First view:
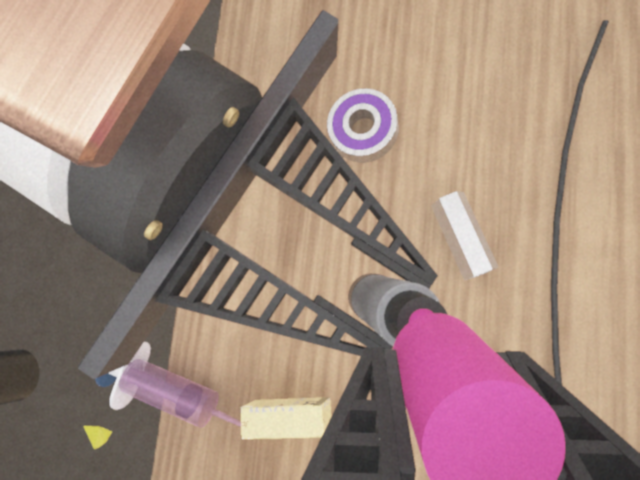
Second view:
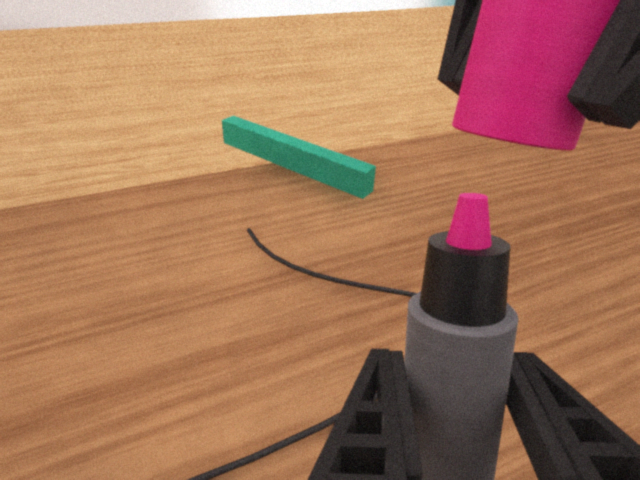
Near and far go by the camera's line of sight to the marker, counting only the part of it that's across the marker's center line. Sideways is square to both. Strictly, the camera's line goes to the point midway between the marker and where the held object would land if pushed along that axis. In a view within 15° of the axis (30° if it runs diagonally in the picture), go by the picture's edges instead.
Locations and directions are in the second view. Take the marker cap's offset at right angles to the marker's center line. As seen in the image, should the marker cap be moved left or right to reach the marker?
Left
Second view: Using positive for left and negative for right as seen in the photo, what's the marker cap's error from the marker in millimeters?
-4.3 mm
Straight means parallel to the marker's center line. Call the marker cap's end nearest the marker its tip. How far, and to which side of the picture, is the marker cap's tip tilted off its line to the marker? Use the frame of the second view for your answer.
9° to the left
